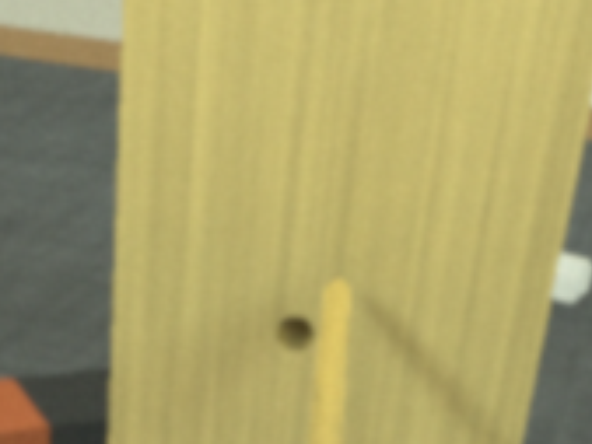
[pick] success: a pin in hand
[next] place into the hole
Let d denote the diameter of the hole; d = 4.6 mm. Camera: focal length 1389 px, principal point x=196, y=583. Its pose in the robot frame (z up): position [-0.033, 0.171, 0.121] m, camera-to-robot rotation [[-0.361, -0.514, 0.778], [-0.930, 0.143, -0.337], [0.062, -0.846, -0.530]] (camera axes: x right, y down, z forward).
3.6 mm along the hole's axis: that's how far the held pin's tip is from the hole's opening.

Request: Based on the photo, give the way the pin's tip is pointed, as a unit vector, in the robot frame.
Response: [0.88, -0.47, 0.01]
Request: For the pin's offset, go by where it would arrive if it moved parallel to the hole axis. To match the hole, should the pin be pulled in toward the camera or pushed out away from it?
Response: Pushed out
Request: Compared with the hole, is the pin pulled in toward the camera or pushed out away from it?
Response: Pulled in
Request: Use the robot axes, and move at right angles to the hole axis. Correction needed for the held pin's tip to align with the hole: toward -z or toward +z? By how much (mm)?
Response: -z, 9 mm
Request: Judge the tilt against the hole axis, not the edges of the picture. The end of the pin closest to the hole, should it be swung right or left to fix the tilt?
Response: It should be swung right.
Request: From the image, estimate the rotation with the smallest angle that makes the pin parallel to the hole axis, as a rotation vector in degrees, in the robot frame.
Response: [0, 0, -5]
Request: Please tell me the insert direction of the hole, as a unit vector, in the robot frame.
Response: [0.84, -0.54, 0.00]
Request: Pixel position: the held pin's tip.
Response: x=339, y=280
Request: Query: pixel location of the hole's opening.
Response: x=295, y=333
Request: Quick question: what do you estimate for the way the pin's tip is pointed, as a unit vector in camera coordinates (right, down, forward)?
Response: [0.12, -0.53, 0.84]
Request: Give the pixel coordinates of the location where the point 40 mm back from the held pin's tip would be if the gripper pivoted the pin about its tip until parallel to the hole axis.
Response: x=288, y=425
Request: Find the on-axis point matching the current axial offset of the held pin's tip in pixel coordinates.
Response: x=291, y=344
